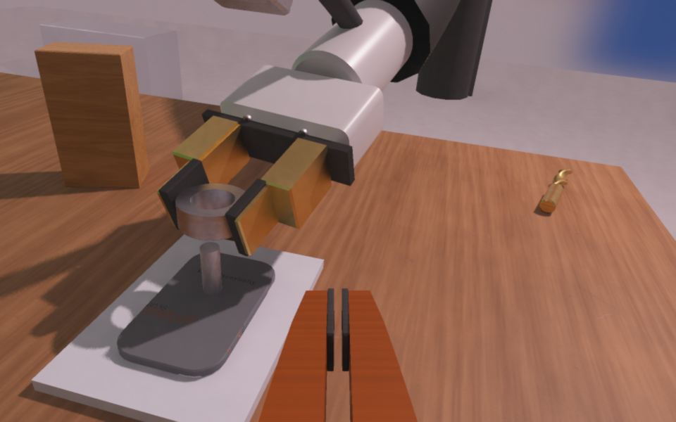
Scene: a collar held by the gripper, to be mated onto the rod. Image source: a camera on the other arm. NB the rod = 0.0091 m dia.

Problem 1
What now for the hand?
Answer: It's lined up and straight, so push it straight on.
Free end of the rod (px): (209, 247)
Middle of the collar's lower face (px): (214, 222)
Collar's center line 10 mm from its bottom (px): (213, 203)
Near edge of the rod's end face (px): (210, 252)
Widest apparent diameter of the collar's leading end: 72 px
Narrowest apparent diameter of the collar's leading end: 35 px
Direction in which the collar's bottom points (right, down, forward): [-0.07, 0.87, 0.48]
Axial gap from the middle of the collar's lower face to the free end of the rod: 11.6 mm
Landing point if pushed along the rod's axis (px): (215, 243)
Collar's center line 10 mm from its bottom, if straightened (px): (213, 203)
